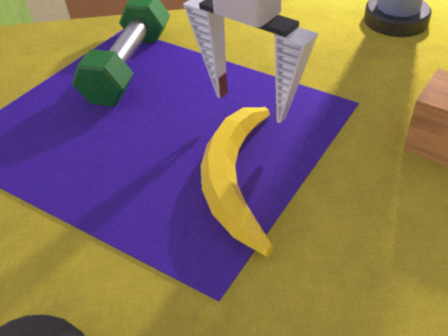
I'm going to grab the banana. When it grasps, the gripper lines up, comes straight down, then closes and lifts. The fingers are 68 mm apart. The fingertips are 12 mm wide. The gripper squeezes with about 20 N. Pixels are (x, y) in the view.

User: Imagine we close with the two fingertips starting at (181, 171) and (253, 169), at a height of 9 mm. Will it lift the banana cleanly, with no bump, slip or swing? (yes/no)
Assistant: yes
